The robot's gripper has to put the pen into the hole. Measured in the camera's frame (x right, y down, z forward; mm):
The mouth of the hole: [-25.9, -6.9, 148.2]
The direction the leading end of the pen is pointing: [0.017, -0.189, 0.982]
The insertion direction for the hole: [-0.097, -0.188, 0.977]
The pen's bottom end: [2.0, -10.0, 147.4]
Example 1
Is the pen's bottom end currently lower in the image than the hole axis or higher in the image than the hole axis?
higher
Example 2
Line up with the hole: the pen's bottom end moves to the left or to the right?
left
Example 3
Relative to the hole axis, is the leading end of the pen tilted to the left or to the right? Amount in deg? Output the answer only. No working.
right, 7°
